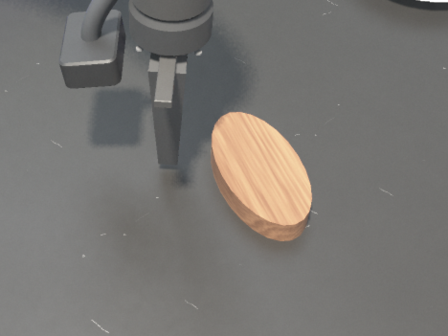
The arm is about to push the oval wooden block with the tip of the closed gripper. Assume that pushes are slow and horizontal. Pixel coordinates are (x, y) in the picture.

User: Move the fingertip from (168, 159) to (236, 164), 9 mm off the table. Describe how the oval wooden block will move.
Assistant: It slides, and turns clockwise by about 15° (seen from above).
